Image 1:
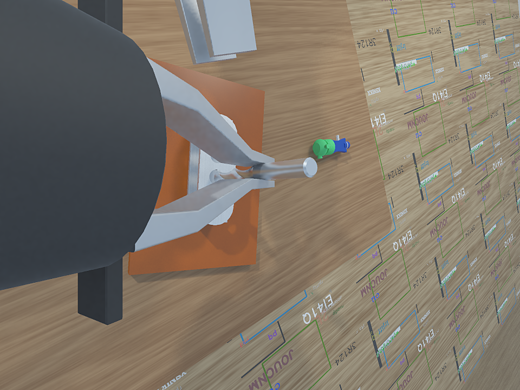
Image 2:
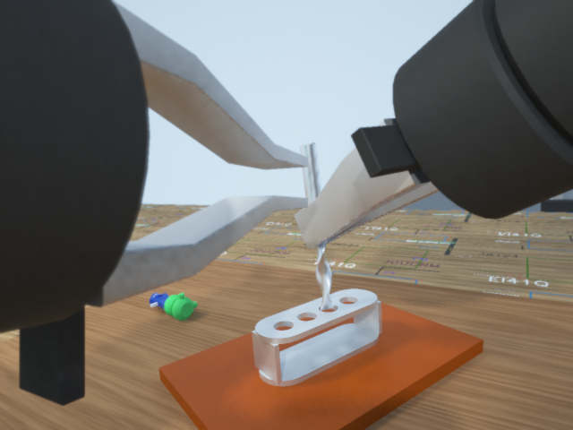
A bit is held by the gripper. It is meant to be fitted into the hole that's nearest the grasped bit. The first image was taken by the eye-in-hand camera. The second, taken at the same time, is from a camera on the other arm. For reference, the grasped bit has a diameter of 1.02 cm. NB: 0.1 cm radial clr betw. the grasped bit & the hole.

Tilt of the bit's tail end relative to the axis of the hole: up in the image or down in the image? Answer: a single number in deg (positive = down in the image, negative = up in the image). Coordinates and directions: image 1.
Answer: 1
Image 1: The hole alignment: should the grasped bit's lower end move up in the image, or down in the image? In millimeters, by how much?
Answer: 0.7 mm down
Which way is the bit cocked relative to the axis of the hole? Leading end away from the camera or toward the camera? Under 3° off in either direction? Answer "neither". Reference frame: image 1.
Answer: toward
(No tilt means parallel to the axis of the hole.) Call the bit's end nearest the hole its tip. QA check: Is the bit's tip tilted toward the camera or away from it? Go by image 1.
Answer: The tip is tilted 5° toward the camera.
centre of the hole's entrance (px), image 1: [216, 177]
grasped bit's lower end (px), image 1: [216, 176]
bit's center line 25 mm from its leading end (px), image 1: [232, 174]
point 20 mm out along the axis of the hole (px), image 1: [226, 176]
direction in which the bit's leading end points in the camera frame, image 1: [-0.59, -0.01, 0.81]
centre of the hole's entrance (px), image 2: [328, 308]
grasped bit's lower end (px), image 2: [327, 307]
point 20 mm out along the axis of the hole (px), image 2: [326, 278]
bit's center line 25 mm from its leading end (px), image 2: [322, 269]
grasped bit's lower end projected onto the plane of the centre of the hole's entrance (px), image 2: [327, 308]
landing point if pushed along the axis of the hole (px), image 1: [216, 176]
